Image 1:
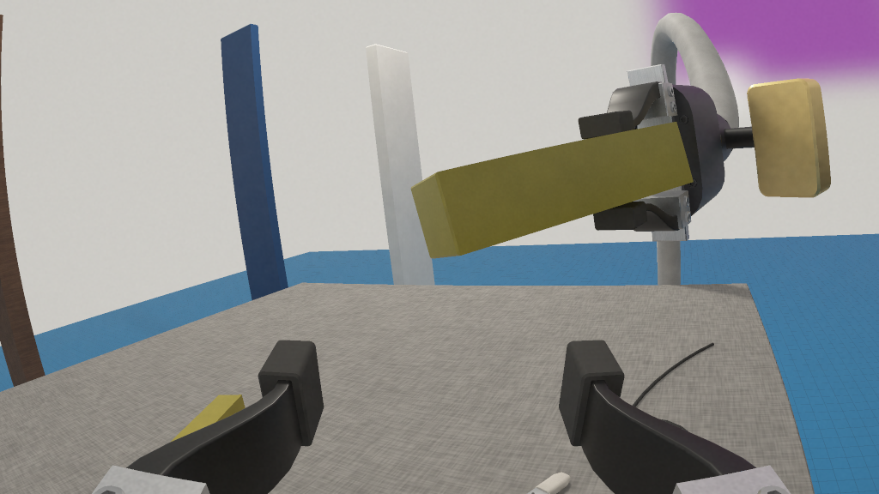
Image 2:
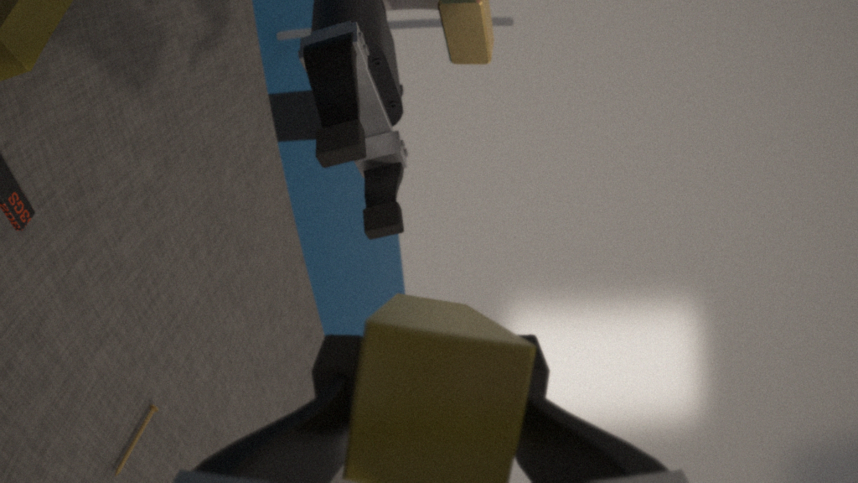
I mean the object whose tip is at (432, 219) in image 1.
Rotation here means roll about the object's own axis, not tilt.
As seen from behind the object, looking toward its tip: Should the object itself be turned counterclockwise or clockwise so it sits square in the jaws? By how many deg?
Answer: Counterclockwise, 9 degrees
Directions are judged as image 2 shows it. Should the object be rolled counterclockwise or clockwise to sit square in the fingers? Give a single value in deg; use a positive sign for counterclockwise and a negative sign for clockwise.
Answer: +9
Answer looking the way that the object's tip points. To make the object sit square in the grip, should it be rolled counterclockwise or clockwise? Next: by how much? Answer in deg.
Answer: Counterclockwise, 9 degrees
